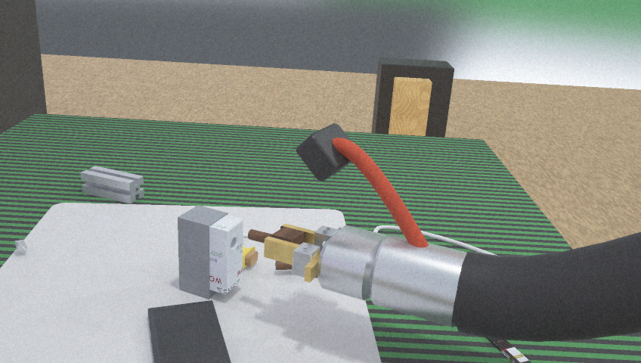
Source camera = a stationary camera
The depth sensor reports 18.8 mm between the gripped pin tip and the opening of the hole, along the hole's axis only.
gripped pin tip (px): x=250, y=234
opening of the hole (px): x=234, y=243
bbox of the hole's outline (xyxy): [231, 237, 237, 248]
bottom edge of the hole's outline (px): x=232, y=248
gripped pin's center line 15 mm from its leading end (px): x=263, y=237
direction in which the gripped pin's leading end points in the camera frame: [-0.86, -0.16, 0.48]
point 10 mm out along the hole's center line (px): x=243, y=245
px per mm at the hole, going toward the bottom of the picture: 1.0
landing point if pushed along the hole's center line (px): x=234, y=229

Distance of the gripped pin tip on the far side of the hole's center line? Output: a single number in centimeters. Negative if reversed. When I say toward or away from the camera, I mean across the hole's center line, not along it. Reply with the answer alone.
-0.8

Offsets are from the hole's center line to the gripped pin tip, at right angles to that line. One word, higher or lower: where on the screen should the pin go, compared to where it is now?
lower

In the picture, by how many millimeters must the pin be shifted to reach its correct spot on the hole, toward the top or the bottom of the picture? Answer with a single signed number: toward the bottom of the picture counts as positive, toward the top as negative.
+12 mm

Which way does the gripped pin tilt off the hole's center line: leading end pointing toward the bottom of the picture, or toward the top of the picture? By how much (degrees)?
down, 1 degree
